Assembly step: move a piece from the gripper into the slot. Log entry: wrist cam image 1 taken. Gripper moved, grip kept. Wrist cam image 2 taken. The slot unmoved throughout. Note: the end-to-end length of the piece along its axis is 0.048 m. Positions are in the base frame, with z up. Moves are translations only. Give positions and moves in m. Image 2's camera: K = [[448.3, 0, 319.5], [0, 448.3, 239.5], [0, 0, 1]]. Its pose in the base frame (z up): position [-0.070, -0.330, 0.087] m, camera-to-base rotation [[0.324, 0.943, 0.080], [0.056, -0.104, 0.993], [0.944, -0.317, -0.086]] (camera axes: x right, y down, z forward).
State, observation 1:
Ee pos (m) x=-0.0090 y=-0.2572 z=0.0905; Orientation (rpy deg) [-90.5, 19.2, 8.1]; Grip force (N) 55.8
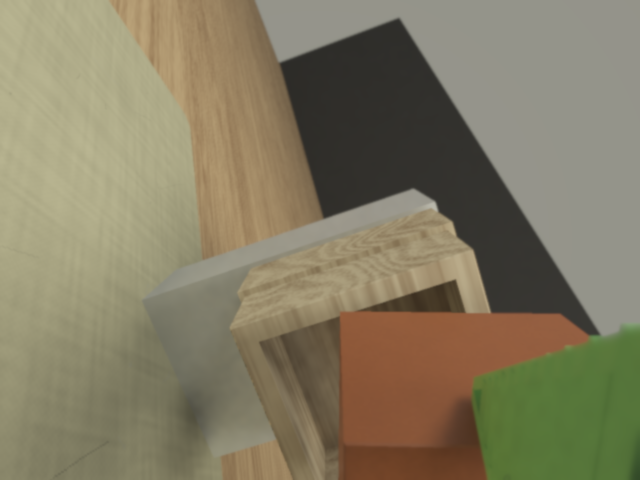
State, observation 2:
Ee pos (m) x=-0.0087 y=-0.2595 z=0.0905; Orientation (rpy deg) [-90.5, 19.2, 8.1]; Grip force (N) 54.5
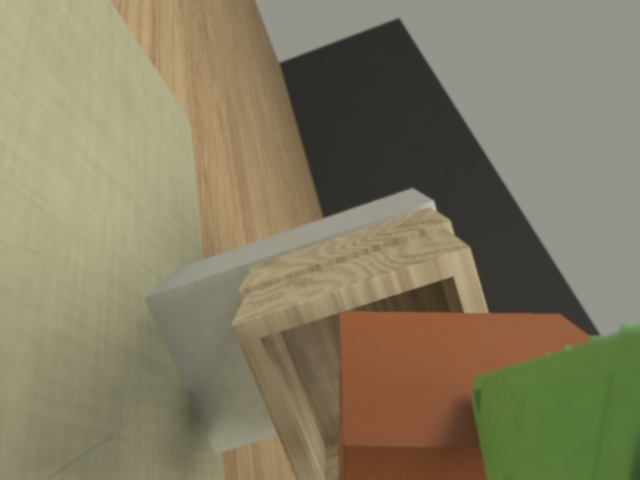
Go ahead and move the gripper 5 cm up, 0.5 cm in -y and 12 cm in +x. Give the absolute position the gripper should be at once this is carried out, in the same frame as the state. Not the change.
x=0.1113 y=-0.2645 z=0.1405
